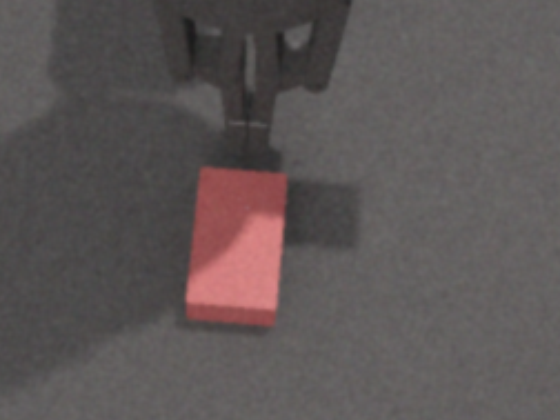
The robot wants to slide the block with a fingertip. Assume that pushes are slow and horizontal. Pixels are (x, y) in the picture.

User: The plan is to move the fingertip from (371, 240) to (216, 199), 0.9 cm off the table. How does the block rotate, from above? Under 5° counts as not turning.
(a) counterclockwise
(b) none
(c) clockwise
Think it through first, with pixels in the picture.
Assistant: In the picture, it goes mostly left.
The center of mass is at (237, 246).
The push's line passes above the center of mass.
Pushing left, above the center of mass, turns it counterclockwise.
Answer: a
